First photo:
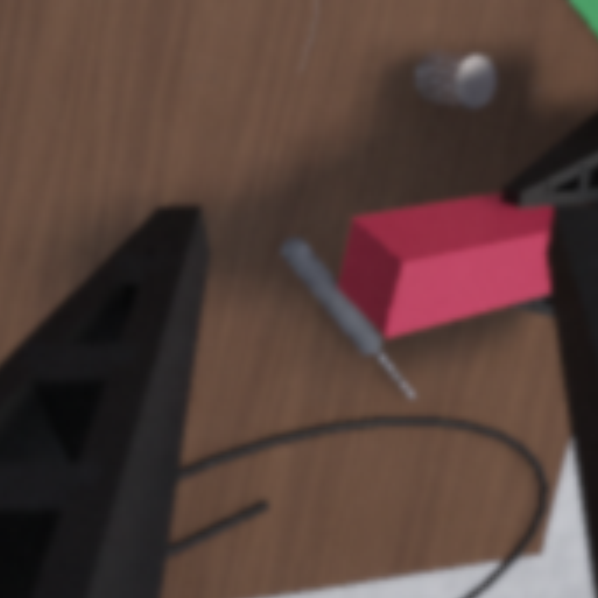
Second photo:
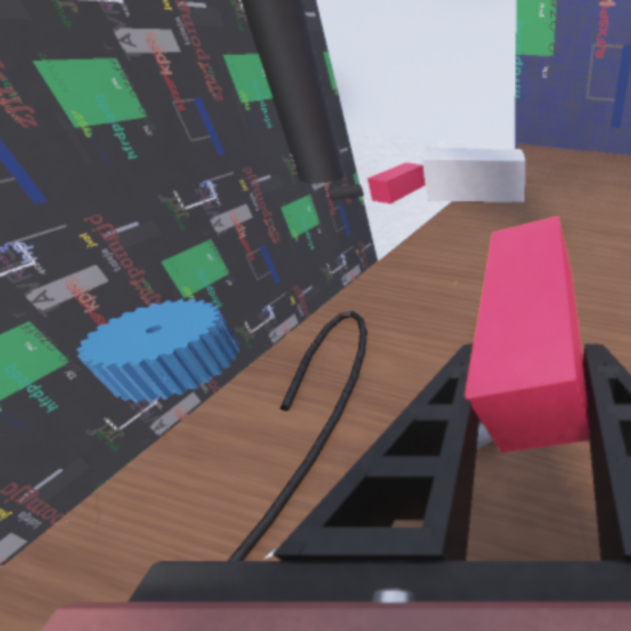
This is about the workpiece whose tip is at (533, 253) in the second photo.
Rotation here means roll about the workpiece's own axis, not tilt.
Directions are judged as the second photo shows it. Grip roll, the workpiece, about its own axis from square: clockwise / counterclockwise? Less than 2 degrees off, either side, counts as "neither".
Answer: Counterclockwise
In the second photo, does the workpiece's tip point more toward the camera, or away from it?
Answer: Away
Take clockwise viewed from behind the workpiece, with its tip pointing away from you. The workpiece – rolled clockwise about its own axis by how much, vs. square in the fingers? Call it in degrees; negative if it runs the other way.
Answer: -15
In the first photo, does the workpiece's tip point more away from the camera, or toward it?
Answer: Toward
